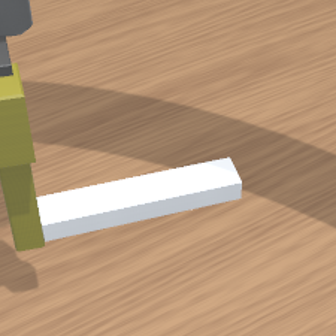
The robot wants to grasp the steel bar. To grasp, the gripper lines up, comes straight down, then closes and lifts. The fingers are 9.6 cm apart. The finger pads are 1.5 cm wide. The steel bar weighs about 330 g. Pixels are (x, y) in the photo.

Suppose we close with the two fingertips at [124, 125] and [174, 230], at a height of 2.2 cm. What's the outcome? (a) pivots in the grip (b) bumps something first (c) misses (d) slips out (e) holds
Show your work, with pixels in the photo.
Way in: clear.
Between the pads: nothing. They close 0.7 cm short of it.
Answer: c
